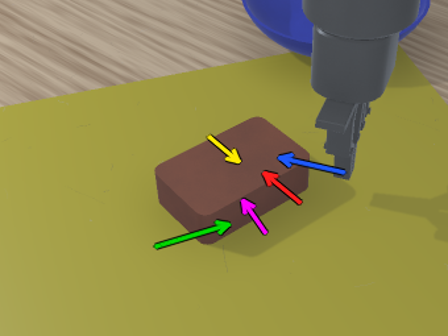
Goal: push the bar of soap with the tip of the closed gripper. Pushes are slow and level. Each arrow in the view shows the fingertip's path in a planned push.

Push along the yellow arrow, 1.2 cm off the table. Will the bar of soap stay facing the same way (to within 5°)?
No.
